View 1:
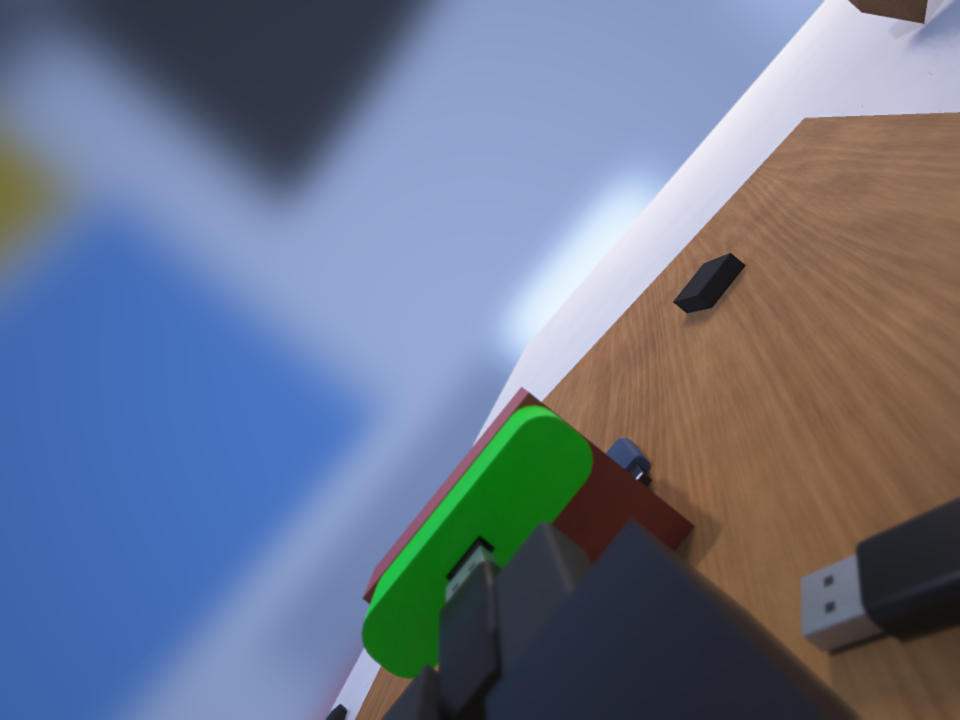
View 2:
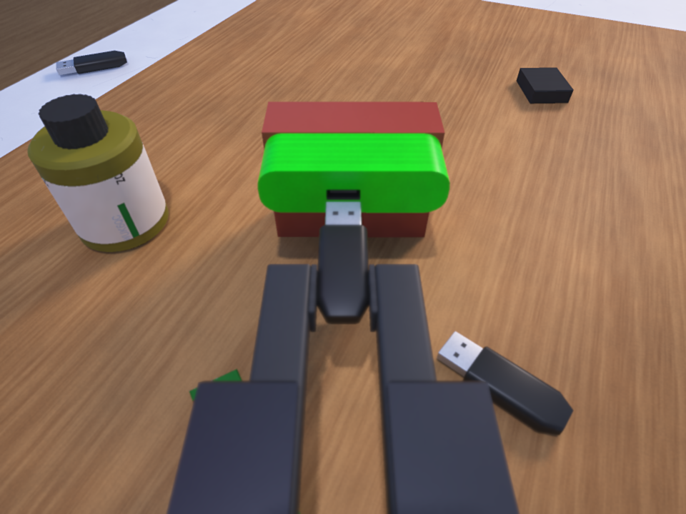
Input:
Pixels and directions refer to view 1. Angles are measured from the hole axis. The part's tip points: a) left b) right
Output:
a
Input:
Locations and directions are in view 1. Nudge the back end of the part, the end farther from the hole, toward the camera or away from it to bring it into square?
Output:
Toward the camera
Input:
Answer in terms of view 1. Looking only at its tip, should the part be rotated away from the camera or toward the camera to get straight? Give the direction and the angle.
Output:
Away from the camera, 2.0°
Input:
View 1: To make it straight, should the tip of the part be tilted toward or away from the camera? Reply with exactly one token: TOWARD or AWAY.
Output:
AWAY
